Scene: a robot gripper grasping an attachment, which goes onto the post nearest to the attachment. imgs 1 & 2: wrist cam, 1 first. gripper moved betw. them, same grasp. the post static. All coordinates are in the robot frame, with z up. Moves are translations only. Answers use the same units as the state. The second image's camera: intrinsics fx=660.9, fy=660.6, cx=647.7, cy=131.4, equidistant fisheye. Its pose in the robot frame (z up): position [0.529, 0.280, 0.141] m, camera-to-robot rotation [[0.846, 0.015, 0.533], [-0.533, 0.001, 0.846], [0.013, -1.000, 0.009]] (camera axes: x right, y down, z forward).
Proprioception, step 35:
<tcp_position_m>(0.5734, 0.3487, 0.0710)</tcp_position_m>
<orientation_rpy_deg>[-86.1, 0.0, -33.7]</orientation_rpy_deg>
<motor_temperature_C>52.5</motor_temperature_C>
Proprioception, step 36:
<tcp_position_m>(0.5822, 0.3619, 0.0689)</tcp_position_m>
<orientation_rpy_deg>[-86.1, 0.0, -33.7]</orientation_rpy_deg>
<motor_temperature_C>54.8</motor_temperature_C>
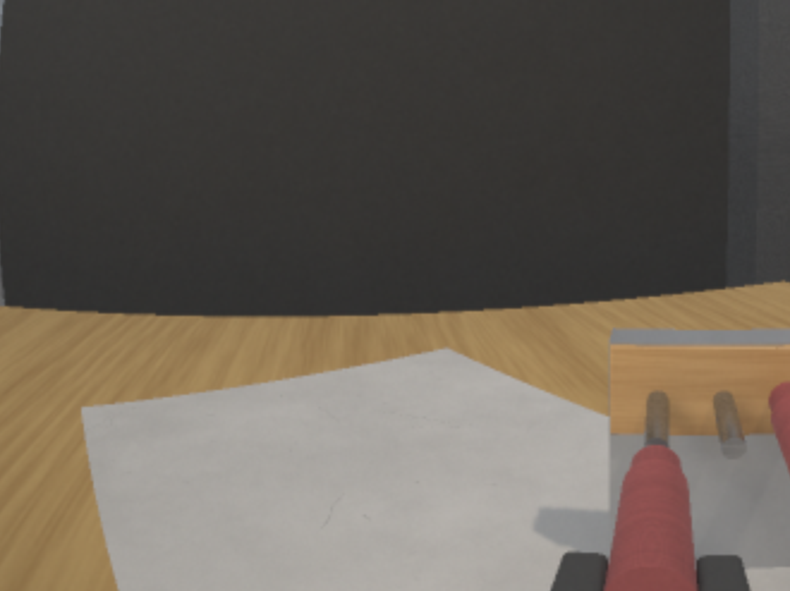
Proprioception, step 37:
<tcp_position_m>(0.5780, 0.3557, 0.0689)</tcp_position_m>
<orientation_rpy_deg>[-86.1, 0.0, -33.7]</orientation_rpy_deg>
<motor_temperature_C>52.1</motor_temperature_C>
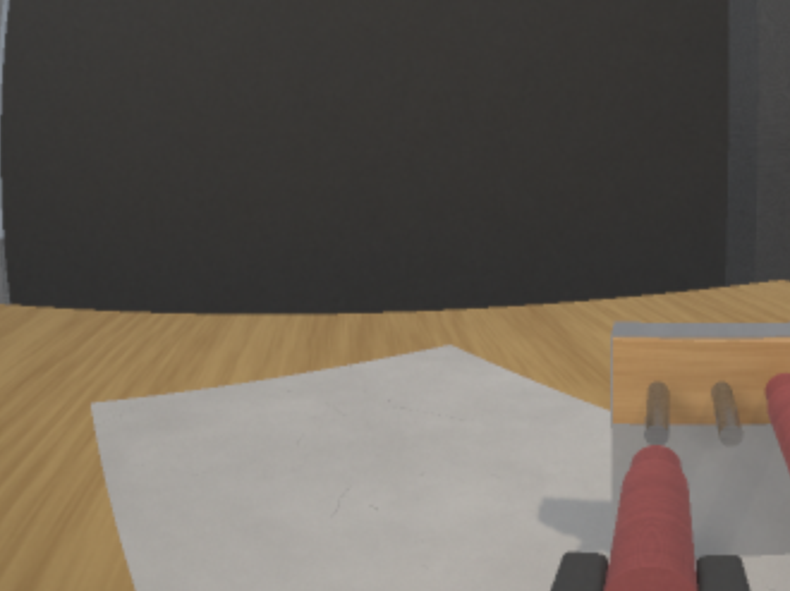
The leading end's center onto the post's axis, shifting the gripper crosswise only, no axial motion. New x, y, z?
(0.5779, 0.3557, 0.0689)
